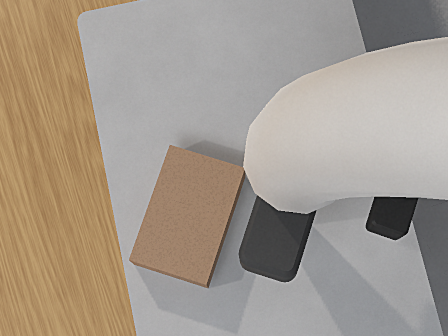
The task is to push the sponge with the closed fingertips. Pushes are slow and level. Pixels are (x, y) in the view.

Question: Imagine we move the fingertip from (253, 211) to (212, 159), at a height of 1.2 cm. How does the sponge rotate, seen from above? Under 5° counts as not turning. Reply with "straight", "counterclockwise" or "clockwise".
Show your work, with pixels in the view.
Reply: In the view, it goes mostly up.
The center of mass is at (189, 216).
The push's line passes right of the center of mass.
Pushing up, right of the center of mass, turns it counterclockwise.
Answer: counterclockwise
